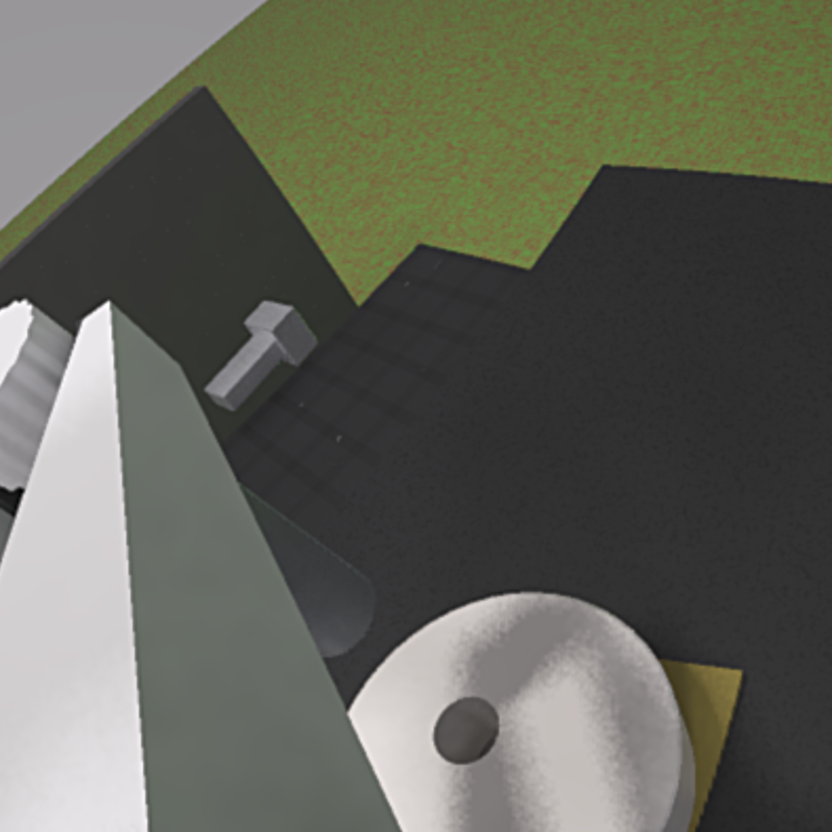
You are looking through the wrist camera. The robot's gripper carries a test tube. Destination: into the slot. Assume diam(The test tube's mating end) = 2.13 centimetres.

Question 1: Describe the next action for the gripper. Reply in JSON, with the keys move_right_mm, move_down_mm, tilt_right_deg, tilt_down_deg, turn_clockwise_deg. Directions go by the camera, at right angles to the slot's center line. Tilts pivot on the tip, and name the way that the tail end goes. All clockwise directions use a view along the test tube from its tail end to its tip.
{"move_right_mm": -0.4, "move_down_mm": 7.4, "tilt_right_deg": 4, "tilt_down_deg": 0, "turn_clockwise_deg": 0}

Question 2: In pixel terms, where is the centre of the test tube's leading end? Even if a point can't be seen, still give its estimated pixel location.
(338, 614)

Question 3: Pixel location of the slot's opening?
(465, 730)

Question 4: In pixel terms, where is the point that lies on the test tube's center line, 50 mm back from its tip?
(194, 520)

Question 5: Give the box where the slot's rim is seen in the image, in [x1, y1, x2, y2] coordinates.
[433, 696, 499, 764]

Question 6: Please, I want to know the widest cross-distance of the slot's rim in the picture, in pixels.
73 px

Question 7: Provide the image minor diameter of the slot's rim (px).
61 px

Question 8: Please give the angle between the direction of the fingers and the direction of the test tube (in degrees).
90°

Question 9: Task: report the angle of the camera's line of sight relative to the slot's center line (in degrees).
25°

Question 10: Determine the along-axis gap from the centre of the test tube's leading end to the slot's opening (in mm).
81.8 mm

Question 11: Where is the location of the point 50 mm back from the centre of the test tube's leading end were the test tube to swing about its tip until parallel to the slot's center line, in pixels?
(207, 512)

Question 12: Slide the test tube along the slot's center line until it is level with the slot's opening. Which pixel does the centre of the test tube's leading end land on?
(461, 709)
